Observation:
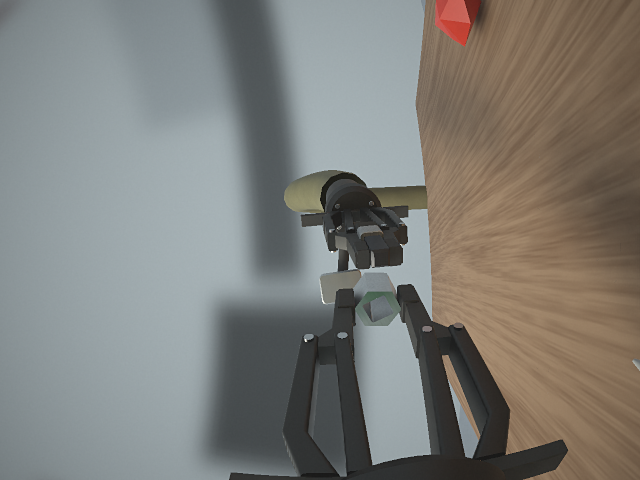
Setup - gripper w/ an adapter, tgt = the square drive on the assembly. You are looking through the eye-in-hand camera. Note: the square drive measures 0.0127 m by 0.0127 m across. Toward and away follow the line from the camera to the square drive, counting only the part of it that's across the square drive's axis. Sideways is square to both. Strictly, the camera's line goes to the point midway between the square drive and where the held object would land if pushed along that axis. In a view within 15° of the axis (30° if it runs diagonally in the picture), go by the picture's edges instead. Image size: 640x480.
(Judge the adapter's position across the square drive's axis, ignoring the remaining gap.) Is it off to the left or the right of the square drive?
left
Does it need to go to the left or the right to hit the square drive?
right
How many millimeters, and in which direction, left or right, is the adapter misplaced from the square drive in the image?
12.0 mm, left
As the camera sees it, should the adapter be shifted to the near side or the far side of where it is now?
the near side
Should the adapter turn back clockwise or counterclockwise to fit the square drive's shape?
clockwise
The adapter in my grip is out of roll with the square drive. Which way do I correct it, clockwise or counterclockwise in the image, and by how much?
Clockwise, by 25°.
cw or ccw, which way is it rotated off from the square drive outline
ccw
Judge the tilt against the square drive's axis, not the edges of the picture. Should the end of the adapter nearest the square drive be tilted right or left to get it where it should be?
left
